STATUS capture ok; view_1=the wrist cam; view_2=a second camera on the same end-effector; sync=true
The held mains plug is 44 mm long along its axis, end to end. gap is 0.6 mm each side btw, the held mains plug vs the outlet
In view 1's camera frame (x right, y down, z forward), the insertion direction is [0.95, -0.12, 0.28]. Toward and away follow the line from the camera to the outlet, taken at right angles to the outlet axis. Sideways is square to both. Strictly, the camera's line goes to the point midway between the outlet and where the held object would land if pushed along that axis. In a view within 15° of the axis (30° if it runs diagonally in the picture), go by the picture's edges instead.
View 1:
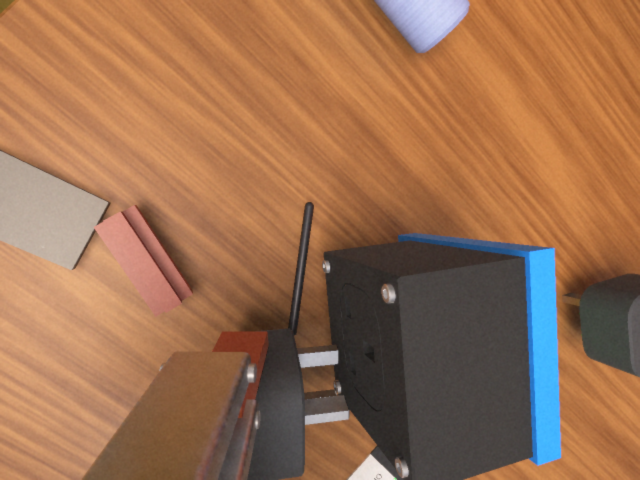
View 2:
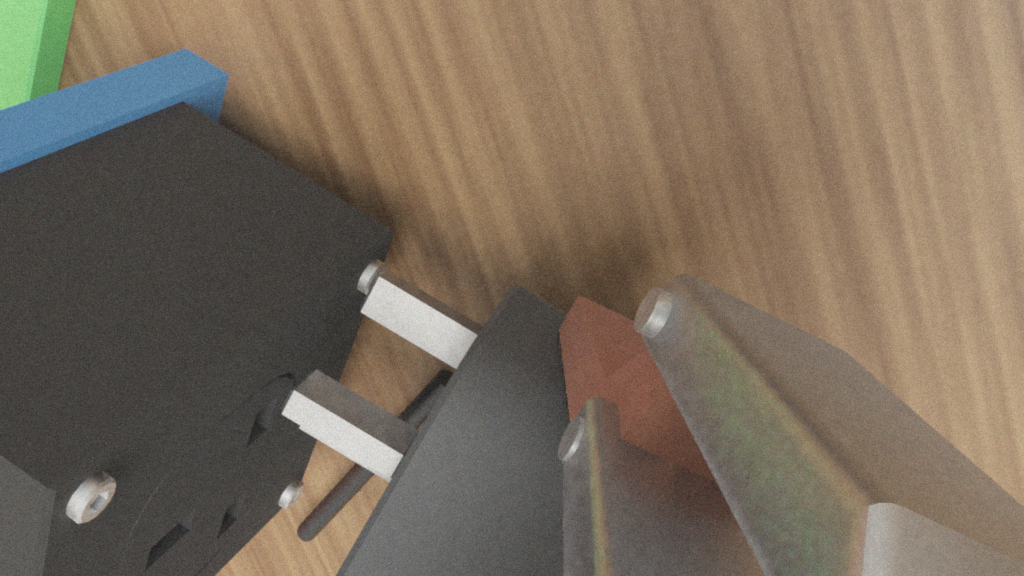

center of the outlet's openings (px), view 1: (360, 344)
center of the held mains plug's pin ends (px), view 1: (342, 392)
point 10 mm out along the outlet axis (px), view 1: (333, 349)
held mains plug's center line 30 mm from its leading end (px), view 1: (264, 401)
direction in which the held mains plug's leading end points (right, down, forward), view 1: [0.98, -0.05, 0.17]
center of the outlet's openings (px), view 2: (205, 506)
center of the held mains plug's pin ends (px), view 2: (316, 370)
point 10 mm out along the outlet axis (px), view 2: (261, 545)
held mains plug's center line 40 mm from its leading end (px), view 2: (559, 515)
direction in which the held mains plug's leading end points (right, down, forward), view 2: [-0.86, -0.51, 0.02]
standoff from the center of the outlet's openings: 4.1 mm
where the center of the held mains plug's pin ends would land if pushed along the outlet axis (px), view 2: (293, 354)
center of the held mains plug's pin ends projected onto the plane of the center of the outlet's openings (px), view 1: (352, 390)
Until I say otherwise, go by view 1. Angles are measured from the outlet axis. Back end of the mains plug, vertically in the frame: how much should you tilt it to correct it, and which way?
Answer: 6°, down
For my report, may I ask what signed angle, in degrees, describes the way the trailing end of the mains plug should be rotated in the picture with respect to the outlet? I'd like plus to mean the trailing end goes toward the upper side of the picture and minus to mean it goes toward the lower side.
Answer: -6°
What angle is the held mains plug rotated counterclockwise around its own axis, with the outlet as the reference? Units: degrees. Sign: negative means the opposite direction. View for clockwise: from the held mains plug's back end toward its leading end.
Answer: -16
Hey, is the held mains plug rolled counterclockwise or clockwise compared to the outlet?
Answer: clockwise
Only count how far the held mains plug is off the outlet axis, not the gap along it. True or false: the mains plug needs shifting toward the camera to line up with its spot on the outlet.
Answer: True
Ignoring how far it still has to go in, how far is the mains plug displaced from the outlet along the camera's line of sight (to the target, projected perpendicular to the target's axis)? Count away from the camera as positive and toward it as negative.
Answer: +20.9 mm
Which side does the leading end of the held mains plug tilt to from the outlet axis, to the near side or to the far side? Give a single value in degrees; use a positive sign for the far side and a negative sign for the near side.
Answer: -5
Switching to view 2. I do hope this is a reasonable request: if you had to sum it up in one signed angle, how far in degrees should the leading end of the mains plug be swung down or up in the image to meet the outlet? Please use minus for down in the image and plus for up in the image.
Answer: +3°
